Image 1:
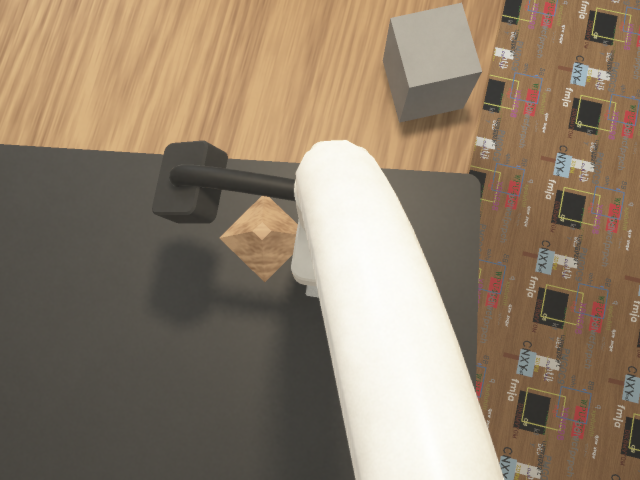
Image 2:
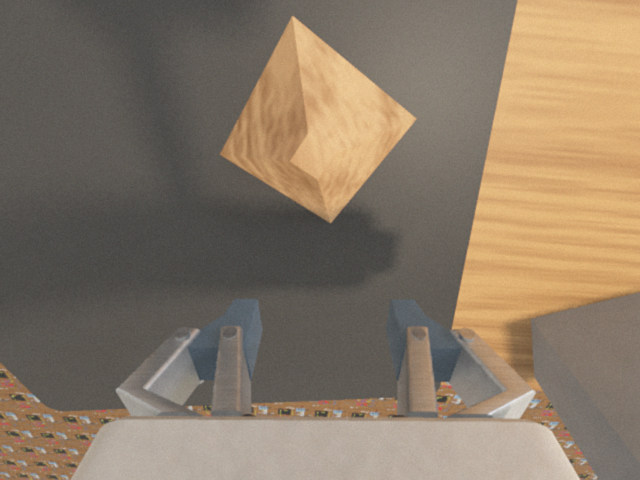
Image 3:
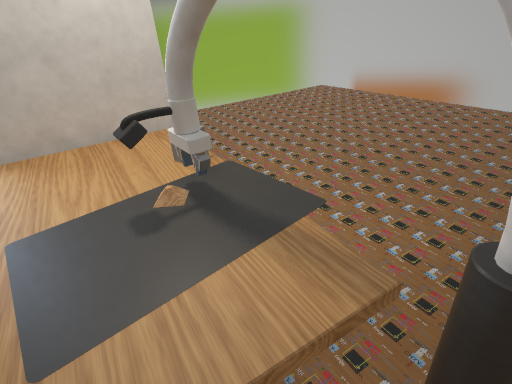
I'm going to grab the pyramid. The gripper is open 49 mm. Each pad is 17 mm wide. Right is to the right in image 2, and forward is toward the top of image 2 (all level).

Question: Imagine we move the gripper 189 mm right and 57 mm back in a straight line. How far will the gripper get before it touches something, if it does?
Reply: About 88 mm
